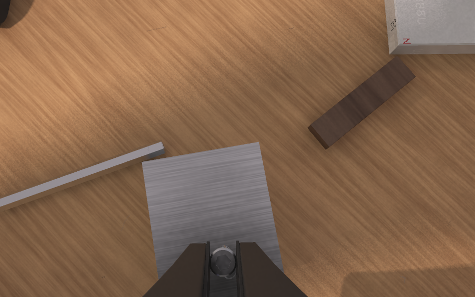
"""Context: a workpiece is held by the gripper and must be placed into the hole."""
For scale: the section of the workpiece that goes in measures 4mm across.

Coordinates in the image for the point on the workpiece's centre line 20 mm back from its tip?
(223, 258)
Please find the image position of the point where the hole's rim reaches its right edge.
(236, 271)
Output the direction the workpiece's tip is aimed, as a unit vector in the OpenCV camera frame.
[-0.02, 0.17, 0.98]
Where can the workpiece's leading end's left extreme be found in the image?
(217, 252)
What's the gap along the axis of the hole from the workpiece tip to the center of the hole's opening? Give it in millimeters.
Unclear from nearly end-on: roughly 22 to 38 mm. A side view would settle it.
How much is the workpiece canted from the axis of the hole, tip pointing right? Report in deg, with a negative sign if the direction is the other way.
1
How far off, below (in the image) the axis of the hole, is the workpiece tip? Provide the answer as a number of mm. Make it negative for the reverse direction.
-8.7
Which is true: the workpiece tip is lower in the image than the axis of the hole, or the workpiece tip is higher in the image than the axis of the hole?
Higher
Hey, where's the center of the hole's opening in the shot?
(229, 271)
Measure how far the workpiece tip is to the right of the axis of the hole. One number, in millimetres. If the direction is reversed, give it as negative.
-1.8
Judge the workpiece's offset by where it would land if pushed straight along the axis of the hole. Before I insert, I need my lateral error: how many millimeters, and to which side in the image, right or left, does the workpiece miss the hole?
1.8 mm, left
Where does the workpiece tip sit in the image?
(224, 252)
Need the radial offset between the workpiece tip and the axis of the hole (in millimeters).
8.9
